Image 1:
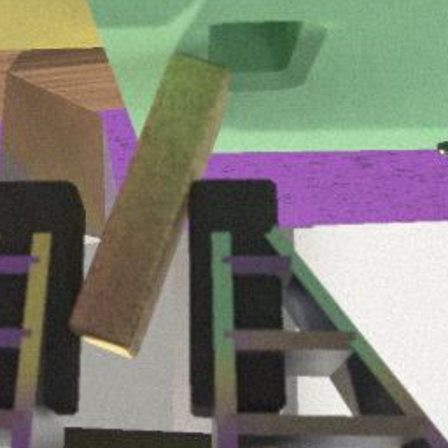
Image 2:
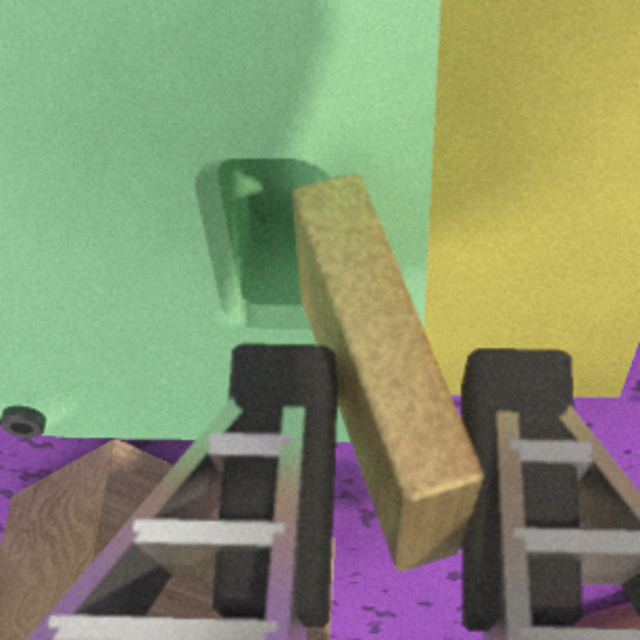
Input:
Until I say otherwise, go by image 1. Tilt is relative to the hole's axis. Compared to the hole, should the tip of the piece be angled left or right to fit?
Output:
Left.
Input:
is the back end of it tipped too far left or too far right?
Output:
left
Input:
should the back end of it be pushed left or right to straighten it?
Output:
right
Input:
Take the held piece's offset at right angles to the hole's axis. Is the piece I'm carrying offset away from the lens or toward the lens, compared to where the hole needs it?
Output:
It's offset away from the lens.
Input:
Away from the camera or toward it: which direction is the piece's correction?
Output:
Toward the camera.
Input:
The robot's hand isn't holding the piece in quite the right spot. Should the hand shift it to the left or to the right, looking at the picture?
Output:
It should shift it to the right.
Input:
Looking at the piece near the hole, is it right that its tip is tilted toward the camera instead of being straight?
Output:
No
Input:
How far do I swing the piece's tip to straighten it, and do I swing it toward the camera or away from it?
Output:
7°, toward the camera
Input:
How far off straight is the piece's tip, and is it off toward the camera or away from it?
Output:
7°, away from the camera
